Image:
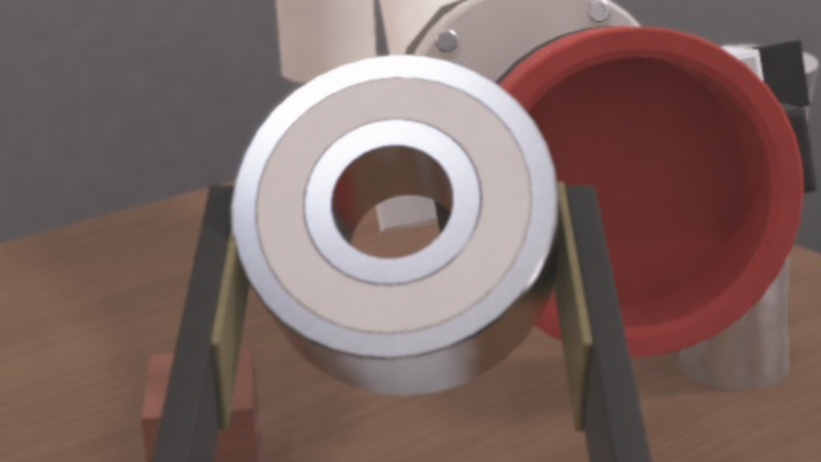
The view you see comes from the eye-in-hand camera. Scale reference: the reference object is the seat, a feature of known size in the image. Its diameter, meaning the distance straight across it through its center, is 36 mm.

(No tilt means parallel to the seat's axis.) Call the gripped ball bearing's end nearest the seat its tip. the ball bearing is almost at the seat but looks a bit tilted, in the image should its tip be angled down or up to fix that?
its tip should be angled up.
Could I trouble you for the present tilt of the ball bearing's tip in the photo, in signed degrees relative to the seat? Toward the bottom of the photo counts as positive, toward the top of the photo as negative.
+30°
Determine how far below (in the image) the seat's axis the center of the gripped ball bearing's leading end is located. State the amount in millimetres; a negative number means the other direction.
+3.8
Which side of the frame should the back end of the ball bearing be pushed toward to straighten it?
Right
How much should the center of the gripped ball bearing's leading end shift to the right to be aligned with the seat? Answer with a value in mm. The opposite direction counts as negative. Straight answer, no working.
+30.1
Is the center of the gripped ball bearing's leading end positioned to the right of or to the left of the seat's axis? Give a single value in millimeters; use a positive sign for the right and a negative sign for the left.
-30.1
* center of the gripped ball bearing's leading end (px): [407, 248]
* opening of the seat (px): [636, 195]
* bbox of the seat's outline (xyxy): [499, 57, 773, 328]
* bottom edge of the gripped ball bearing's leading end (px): [396, 394]
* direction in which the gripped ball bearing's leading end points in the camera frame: [0.14, 0.35, 0.92]
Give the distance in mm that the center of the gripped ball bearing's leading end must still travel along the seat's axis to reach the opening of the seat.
Can't tell exactly from nearly end-on: roughly 12 to 31 mm. A side view would settle it.
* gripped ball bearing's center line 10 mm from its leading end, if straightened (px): [407, 263]
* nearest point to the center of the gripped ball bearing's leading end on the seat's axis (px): [664, 216]
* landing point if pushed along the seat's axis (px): [406, 223]
